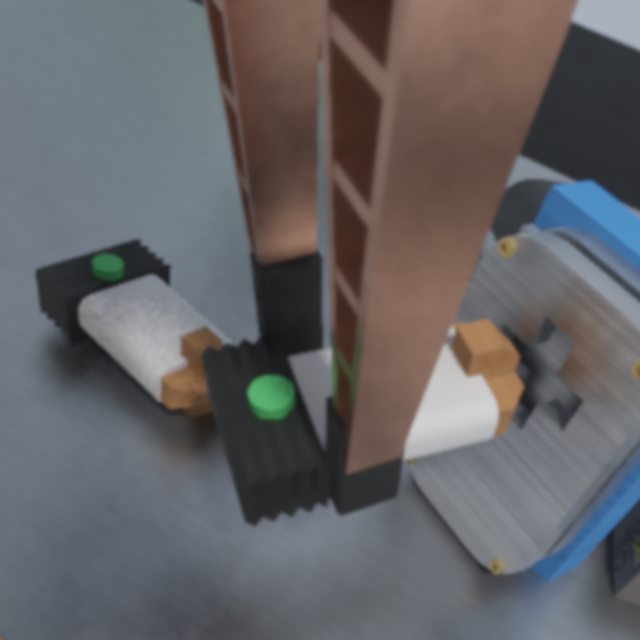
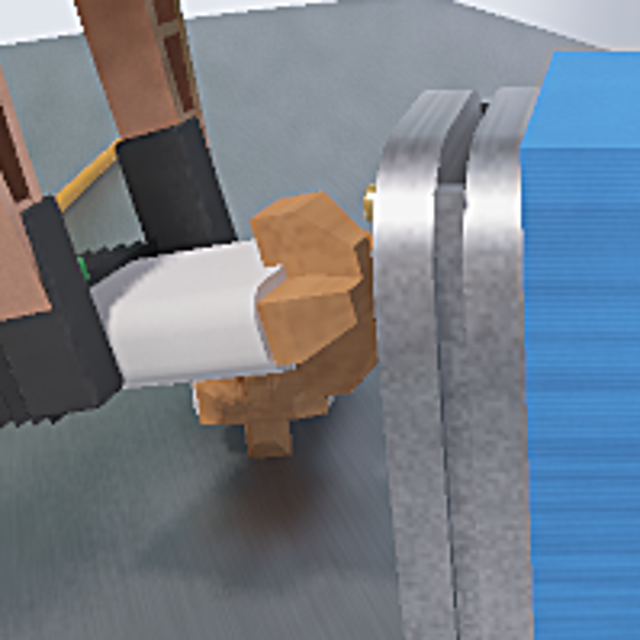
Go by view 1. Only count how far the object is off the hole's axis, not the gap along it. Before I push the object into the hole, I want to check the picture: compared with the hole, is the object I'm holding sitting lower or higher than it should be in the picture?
higher

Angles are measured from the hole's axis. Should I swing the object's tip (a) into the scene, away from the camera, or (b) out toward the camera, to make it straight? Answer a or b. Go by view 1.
a

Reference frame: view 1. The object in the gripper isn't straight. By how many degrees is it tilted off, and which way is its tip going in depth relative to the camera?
18°, tip toward the camera
